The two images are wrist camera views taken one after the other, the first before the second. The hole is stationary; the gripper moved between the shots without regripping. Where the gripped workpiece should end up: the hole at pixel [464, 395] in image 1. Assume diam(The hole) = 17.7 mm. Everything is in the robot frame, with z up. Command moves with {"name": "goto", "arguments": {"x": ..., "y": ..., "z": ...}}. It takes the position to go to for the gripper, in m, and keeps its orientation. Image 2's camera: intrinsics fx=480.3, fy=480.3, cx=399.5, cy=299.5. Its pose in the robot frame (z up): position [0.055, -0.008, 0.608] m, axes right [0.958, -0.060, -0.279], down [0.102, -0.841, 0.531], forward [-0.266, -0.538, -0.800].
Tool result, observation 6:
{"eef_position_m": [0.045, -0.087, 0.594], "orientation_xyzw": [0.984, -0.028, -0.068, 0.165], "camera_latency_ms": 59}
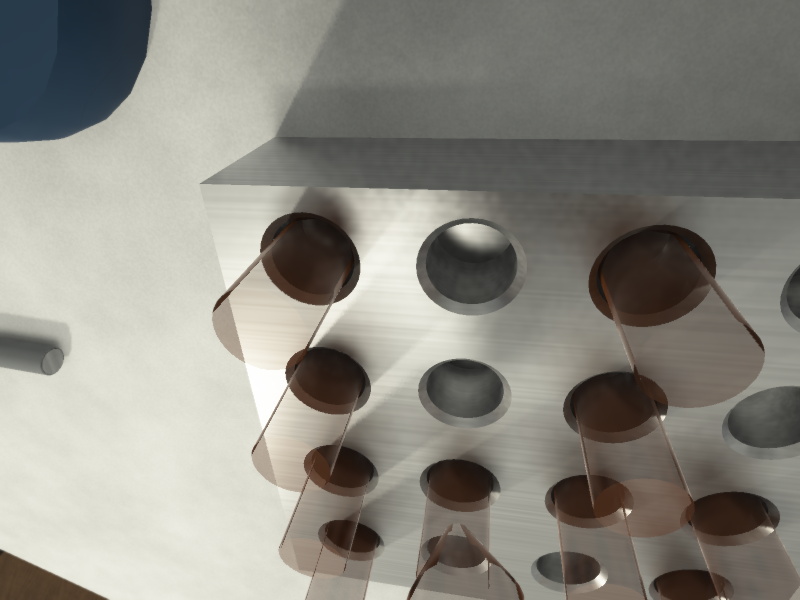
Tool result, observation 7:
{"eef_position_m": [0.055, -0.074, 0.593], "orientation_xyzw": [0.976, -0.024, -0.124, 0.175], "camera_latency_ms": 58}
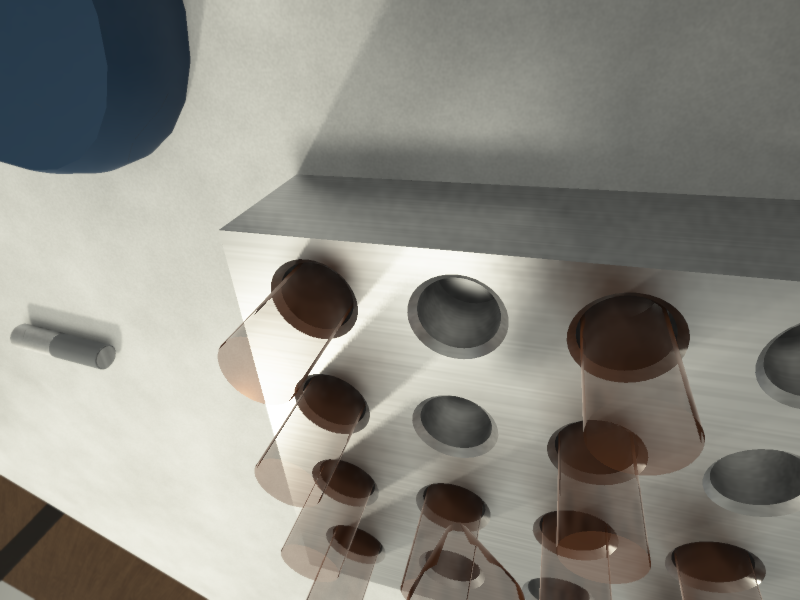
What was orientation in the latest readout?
[0.976, -0.024, -0.124, 0.175]

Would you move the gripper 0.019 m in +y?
{"name": "goto", "arguments": {"x": 0.055, "y": -0.055, "z": 0.593}}

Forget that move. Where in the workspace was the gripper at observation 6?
[0.045, -0.087, 0.594]
